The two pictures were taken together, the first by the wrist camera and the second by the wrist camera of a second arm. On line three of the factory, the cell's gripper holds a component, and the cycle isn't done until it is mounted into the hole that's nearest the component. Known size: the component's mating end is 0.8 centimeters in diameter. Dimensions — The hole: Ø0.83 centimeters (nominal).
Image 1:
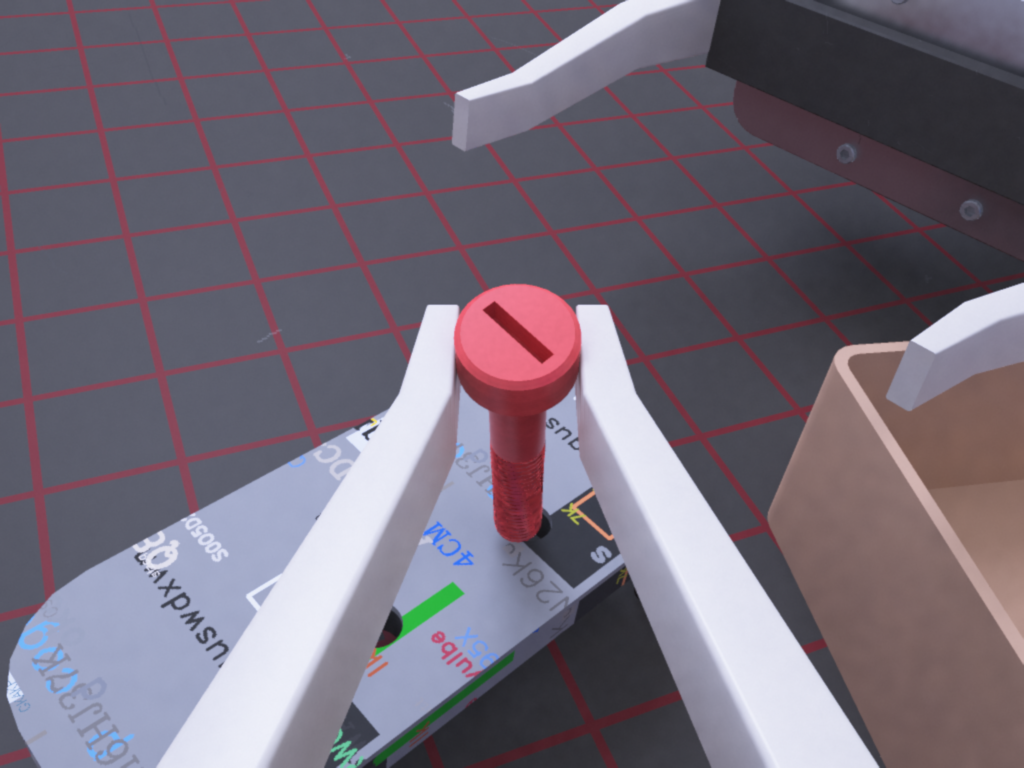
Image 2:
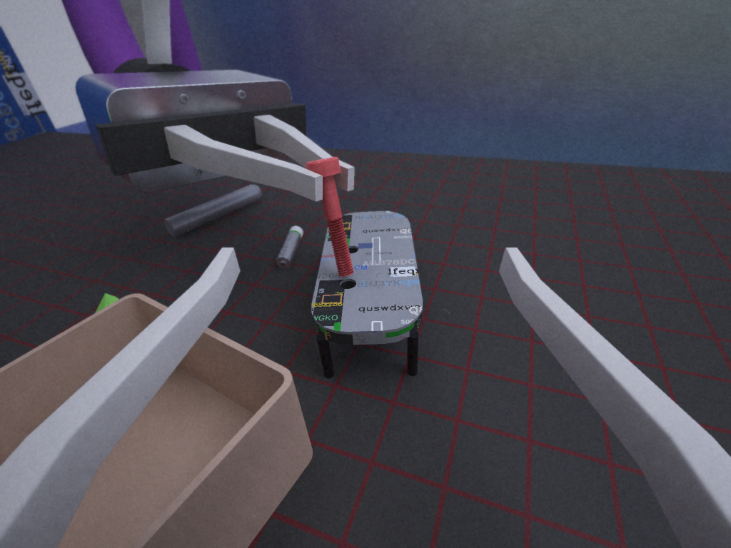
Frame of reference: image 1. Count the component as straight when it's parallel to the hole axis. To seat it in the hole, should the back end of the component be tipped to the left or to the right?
right

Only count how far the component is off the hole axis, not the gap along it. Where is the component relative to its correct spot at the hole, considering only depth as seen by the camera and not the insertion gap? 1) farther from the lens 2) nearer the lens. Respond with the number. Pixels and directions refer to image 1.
2

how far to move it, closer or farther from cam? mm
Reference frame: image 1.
farther, 3 mm

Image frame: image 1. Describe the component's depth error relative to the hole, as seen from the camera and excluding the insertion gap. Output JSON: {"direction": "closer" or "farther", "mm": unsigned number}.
{"direction": "closer", "mm": 3}

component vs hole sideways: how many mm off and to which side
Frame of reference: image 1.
2 mm, left

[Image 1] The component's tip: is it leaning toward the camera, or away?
away

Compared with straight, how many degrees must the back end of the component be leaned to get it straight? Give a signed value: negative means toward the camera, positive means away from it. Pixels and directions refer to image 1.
+16°
